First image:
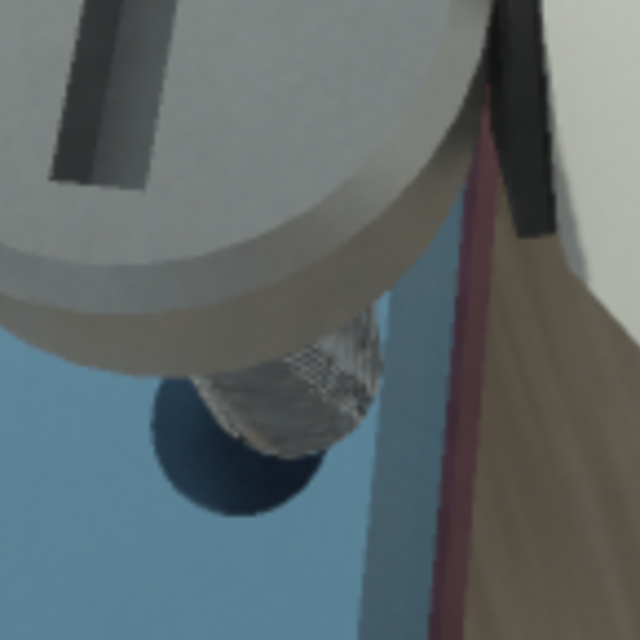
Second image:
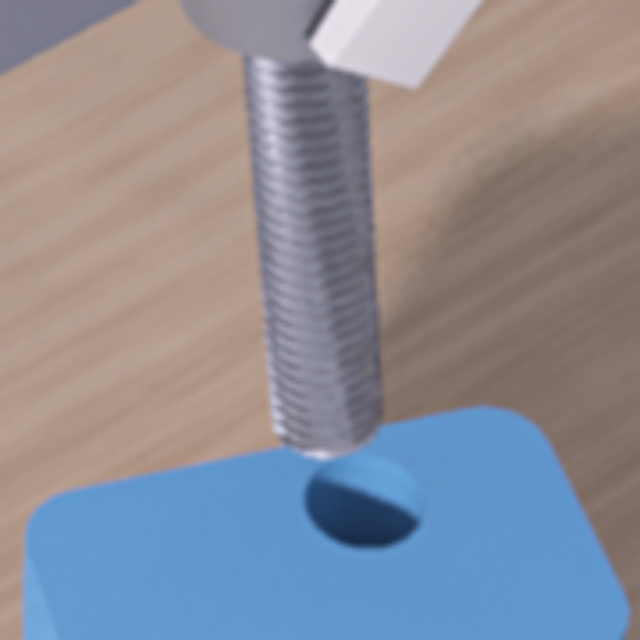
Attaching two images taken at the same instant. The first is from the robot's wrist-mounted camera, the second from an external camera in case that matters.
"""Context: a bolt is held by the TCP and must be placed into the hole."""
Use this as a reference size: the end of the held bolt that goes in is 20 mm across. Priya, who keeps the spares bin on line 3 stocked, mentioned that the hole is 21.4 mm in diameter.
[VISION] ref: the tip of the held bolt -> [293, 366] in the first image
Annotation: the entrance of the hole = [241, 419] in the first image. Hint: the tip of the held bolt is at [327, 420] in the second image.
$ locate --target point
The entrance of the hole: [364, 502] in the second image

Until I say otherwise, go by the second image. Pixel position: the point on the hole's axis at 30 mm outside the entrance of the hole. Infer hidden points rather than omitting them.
[379, 391]
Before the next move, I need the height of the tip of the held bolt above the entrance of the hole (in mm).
14.7
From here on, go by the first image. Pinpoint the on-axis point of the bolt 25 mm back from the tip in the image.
[275, 318]
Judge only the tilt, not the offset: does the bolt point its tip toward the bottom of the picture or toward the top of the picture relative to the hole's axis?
down
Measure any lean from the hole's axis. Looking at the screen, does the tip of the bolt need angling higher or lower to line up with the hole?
Higher
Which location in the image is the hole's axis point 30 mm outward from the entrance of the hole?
[184, 398]
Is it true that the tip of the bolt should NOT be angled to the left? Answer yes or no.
yes
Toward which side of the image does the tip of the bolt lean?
Left
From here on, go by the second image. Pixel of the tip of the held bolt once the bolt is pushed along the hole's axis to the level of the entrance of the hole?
[321, 474]
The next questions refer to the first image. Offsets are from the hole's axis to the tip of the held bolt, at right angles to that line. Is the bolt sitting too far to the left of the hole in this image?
No
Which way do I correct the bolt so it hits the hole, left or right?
left
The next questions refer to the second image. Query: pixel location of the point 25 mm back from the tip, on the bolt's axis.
[321, 319]
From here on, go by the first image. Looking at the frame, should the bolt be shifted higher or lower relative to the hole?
Lower
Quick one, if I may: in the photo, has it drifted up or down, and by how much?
Up, 4.5 mm
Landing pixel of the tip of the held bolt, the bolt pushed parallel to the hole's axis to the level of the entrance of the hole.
[314, 379]
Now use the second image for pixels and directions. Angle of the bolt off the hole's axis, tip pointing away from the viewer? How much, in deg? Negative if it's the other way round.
-2
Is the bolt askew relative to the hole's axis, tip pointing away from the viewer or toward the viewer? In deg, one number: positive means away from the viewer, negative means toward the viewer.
-2
